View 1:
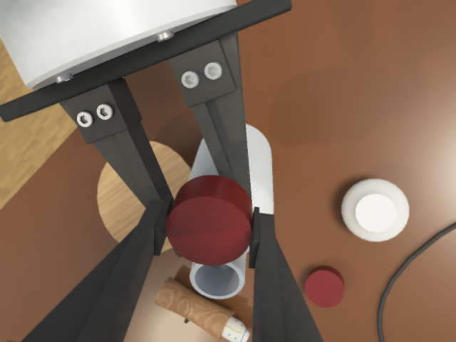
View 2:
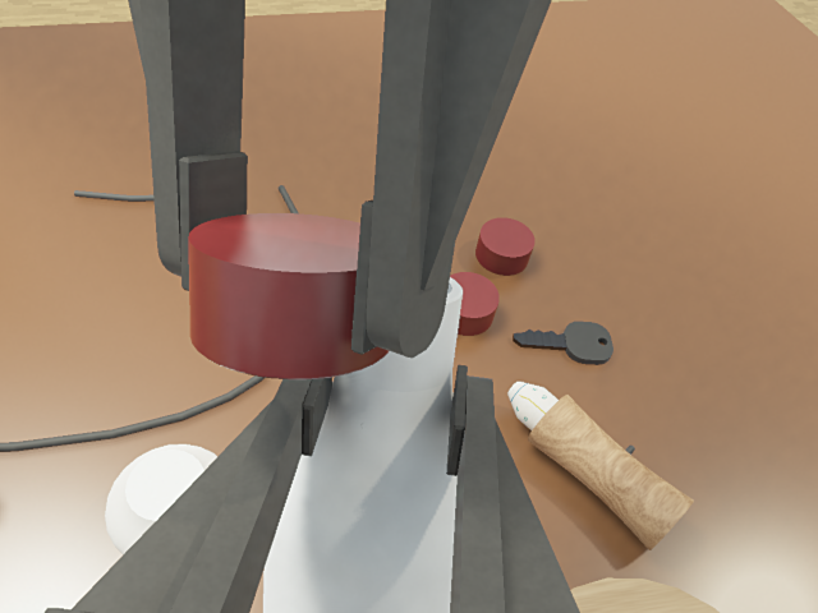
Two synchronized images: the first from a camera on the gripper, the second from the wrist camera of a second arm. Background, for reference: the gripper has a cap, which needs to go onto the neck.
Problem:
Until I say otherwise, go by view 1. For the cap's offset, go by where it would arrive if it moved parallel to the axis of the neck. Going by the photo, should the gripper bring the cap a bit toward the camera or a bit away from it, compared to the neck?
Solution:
A bit away from the camera, 32 mm.
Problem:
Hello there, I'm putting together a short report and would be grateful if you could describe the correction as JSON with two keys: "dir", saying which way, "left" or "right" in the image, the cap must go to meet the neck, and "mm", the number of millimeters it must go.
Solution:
{"dir": "right", "mm": 5}
